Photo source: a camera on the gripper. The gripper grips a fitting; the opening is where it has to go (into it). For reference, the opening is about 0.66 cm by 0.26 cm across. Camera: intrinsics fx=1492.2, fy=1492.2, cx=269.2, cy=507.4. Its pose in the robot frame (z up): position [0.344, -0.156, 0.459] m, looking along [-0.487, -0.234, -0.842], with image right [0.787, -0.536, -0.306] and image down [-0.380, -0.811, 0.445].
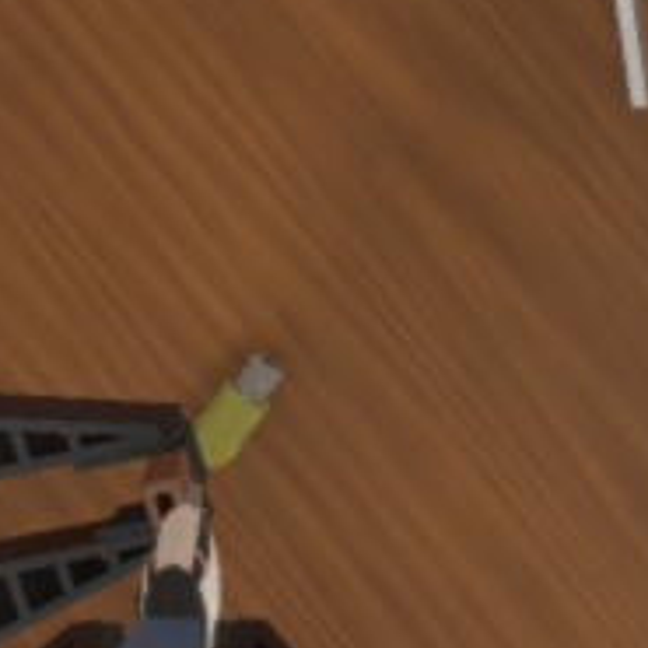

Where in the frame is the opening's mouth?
[168, 513]
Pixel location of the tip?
[196, 505]
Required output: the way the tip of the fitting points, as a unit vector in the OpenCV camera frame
[0.00, -0.28, 0.96]
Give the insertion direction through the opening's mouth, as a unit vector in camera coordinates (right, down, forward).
[0.00, -0.28, 0.96]
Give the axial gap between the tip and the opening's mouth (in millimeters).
26.5
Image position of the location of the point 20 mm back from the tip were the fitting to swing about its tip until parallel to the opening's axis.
[187, 556]
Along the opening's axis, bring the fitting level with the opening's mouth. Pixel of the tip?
[206, 452]
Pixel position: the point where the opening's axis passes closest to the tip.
[153, 574]
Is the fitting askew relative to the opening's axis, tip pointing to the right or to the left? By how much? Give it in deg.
0°
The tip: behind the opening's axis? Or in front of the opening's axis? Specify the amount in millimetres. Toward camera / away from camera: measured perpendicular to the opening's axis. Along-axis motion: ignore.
9.8 mm in front
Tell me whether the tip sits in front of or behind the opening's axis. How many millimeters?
9.8 mm in front
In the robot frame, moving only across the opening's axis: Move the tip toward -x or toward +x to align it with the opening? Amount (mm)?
8.7 mm -x
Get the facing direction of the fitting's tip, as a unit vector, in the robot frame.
[-0.36, 0.00, -0.93]
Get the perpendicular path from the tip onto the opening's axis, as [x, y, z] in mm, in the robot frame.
[-8.7, -4.5, 3.4]
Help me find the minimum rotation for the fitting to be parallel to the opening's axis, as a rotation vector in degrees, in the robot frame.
[0, 0, 0]
